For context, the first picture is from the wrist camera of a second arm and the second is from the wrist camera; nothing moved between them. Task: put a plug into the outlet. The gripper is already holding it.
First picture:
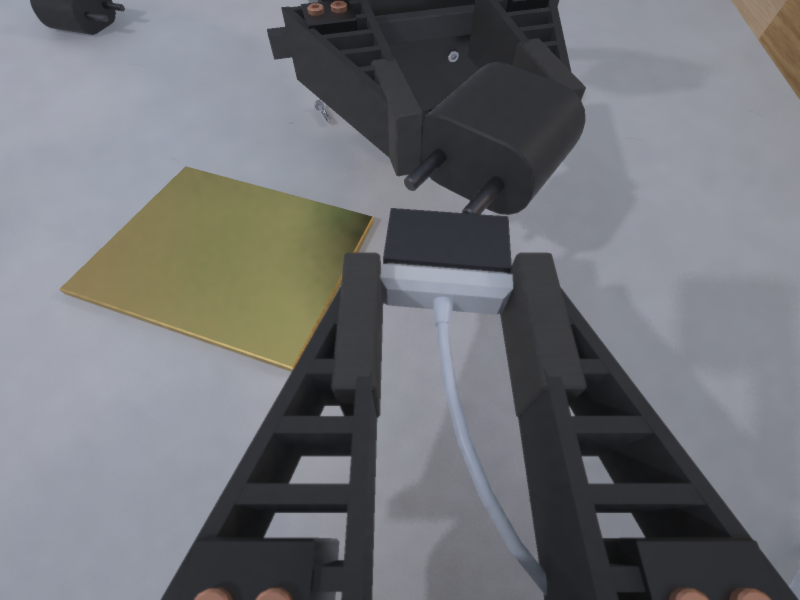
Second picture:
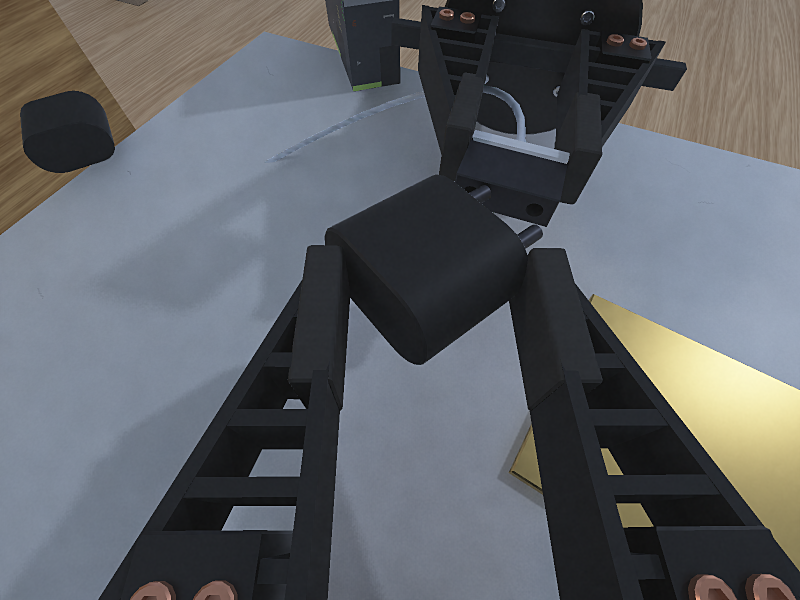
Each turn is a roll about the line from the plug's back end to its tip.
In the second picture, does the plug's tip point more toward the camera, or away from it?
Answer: Away
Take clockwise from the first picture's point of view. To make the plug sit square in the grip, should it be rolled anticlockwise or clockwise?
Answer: Clockwise
